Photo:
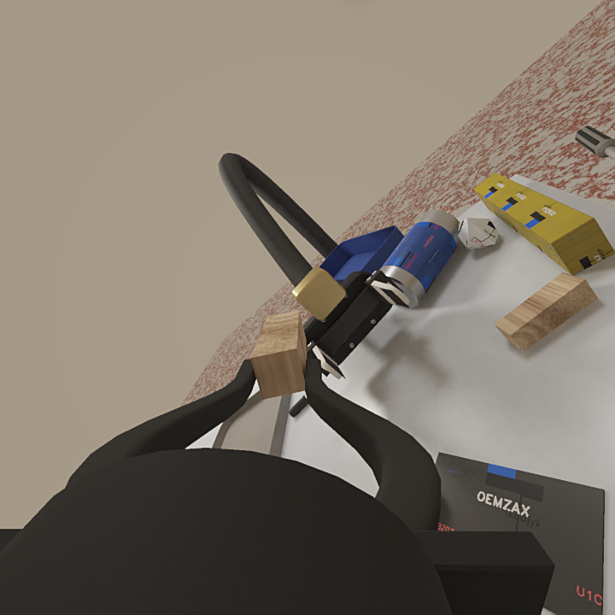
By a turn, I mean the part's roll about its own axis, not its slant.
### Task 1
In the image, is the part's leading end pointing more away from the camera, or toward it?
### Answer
away

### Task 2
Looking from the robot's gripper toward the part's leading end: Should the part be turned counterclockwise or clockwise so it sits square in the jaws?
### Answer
clockwise
